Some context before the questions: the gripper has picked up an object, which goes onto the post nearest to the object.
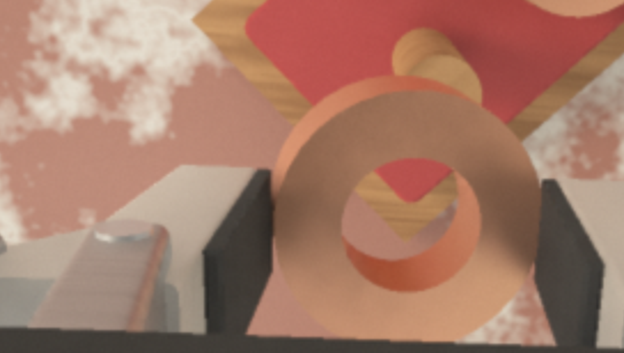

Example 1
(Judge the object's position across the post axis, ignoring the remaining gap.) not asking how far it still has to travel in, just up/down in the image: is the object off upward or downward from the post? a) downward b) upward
a
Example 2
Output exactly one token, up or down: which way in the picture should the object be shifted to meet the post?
up
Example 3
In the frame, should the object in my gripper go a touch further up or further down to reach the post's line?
up
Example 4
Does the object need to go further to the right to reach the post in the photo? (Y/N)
Y
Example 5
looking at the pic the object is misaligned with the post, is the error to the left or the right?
to the left
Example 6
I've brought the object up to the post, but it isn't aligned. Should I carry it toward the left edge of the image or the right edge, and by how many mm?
The right edge, 8.2 mm
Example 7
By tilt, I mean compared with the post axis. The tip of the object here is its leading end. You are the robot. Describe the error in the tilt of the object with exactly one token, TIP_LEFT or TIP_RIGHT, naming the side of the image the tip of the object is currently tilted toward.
TIP_LEFT
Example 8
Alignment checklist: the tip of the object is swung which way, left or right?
left
